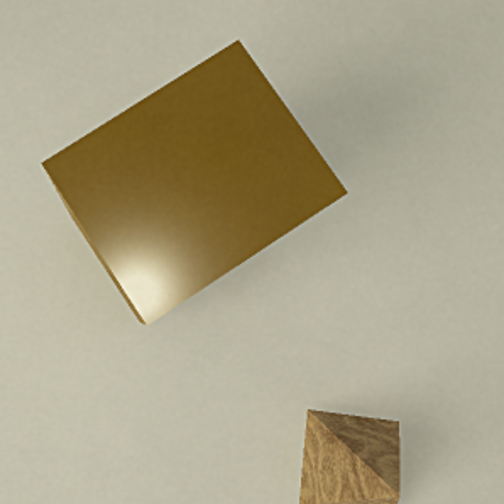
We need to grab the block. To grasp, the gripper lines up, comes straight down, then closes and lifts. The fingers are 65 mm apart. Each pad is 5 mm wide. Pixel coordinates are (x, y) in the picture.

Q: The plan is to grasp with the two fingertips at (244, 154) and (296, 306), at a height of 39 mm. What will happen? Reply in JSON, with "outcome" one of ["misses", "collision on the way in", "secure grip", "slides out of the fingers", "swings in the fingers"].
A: {"outcome": "collision on the way in"}
